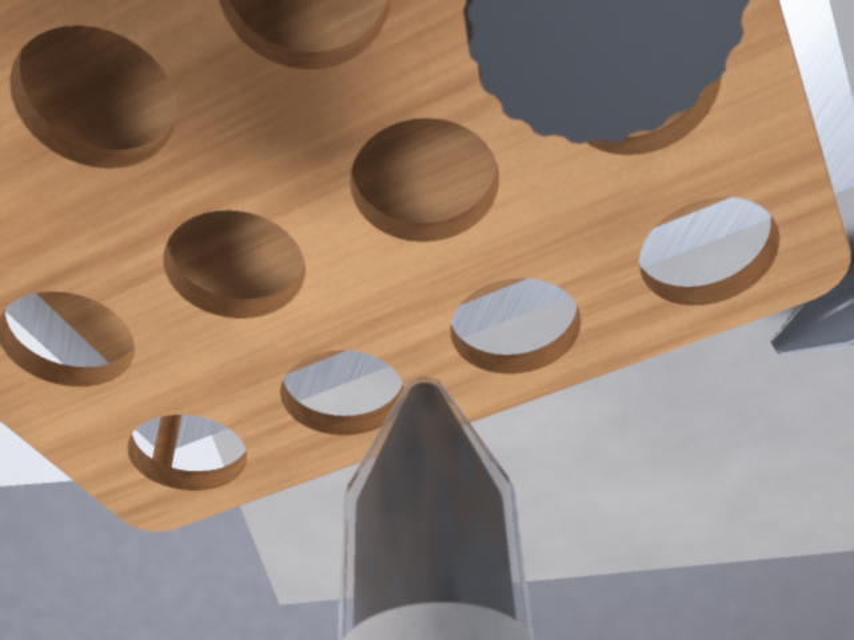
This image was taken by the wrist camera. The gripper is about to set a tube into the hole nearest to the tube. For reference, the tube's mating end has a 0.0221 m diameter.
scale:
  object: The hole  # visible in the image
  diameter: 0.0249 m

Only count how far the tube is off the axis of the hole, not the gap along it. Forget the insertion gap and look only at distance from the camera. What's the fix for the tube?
Move it toward the camera.

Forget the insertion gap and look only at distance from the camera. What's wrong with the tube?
Too far from the camera.

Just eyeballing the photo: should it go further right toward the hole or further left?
It should go further right.

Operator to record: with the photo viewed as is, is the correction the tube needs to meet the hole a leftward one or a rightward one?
Rightward

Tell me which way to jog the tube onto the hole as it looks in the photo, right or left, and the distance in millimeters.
Right, 2 millimeters
